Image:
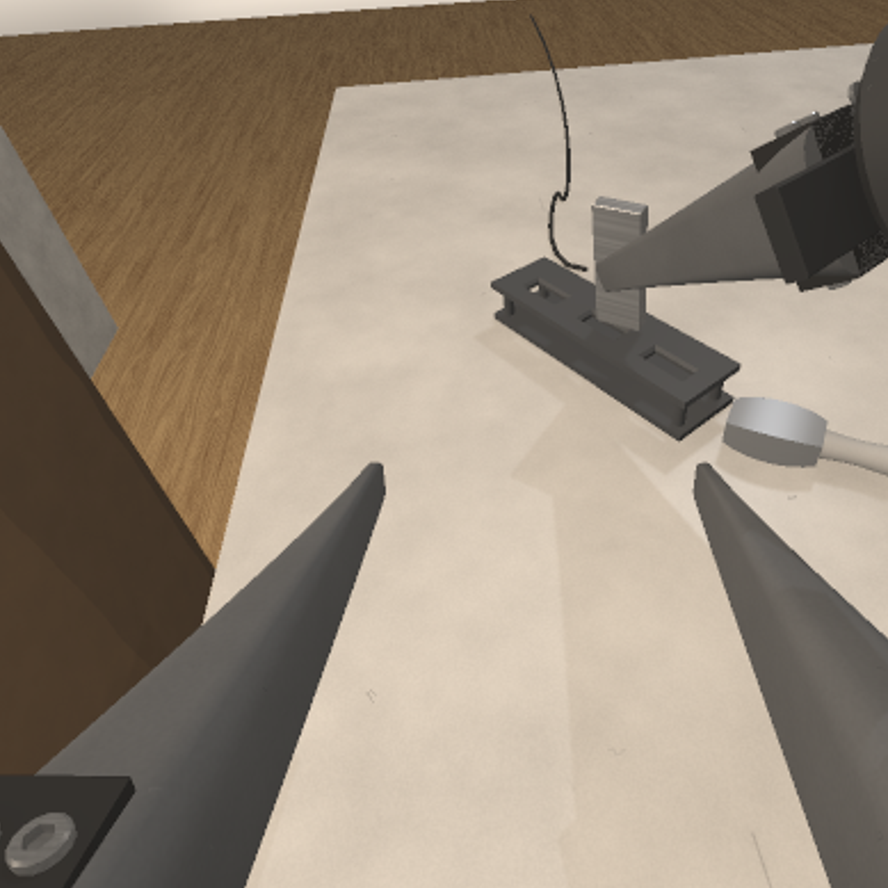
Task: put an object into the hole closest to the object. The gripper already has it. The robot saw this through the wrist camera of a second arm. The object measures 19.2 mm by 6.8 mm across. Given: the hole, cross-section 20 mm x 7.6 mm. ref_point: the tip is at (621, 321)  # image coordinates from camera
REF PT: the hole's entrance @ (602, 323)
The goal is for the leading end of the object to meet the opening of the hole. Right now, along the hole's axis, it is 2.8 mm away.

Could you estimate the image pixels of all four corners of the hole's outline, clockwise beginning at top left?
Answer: (580, 317), (592, 310), (626, 330), (613, 337)
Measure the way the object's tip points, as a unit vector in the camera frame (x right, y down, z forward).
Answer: [0.10, 0.67, 0.73]
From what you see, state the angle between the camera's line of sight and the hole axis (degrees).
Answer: 55°
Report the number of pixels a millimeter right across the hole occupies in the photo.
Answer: 2.4
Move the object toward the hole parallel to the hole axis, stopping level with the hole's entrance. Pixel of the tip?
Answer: (620, 327)
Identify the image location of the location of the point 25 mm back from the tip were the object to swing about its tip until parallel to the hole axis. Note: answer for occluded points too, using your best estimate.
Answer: (624, 268)
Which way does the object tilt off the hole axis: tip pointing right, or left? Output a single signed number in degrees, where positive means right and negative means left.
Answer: 3
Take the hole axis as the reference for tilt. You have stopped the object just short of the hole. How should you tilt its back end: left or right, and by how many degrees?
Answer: Right, 3°
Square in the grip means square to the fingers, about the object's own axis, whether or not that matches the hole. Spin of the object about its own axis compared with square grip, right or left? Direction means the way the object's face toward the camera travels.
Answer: Right
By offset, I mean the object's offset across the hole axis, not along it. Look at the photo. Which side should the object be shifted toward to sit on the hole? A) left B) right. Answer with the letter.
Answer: A
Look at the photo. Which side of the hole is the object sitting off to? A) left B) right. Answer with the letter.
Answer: B
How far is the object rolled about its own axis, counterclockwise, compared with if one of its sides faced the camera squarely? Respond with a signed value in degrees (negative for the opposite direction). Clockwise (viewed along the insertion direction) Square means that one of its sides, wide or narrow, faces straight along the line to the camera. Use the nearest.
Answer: -26
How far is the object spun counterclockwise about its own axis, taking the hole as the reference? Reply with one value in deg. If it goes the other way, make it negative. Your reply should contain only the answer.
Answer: 18
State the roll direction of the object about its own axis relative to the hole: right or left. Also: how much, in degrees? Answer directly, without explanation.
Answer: Right, 18°
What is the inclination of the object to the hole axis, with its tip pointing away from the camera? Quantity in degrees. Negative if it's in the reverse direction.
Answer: 4
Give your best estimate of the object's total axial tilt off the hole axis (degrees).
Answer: 5°
